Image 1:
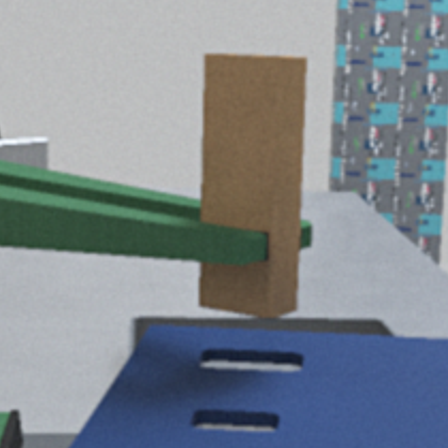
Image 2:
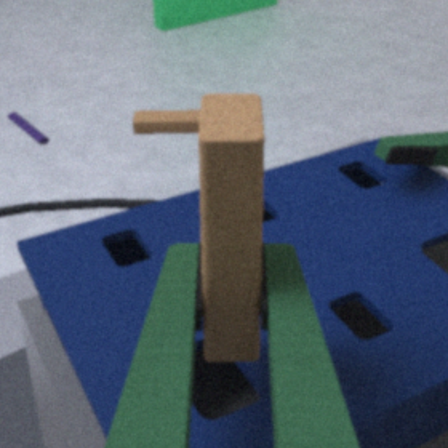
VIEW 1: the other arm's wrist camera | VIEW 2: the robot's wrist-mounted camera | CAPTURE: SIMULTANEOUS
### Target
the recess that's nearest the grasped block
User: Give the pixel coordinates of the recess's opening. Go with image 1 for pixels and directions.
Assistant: [251, 359]

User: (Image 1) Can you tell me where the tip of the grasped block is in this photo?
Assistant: [247, 308]

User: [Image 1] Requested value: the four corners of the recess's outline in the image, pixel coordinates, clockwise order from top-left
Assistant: [203, 347], [304, 352], [302, 371], [195, 366]

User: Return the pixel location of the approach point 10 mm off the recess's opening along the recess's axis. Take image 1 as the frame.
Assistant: [252, 312]

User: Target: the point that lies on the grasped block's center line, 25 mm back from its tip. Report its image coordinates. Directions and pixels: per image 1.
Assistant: [251, 186]

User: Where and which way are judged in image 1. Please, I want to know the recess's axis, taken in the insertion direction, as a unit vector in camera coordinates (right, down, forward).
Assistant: [-0.03, 0.98, 0.18]

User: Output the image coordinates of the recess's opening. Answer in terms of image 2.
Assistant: [213, 375]

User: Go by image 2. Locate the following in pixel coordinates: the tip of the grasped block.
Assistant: [231, 330]

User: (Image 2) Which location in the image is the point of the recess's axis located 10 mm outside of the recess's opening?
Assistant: [212, 341]

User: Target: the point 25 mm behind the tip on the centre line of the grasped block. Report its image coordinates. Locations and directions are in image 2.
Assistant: [231, 234]

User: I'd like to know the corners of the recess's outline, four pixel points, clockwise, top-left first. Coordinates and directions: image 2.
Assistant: [161, 354], [220, 332], [268, 397], [205, 424]

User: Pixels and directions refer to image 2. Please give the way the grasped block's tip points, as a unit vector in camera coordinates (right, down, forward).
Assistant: [-0.01, 0.87, 0.49]

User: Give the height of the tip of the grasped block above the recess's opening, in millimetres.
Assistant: 11.9

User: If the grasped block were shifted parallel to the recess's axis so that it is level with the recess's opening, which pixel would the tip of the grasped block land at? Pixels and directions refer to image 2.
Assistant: [231, 370]

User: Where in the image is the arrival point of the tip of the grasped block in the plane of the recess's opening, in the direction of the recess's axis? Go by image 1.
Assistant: [245, 364]

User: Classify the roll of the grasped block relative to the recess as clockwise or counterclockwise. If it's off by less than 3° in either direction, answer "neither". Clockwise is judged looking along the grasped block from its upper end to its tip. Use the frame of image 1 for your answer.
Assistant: Clockwise

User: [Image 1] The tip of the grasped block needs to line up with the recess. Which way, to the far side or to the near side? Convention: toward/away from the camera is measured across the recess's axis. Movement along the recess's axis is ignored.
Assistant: Far side

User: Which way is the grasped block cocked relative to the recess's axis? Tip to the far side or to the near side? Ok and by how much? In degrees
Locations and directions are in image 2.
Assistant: 0°

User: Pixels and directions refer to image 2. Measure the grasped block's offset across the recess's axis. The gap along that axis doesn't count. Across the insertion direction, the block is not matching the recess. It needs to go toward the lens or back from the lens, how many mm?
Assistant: Toward the lens, 1.2 mm.

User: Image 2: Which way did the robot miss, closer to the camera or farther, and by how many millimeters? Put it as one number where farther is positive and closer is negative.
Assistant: +1.2 mm
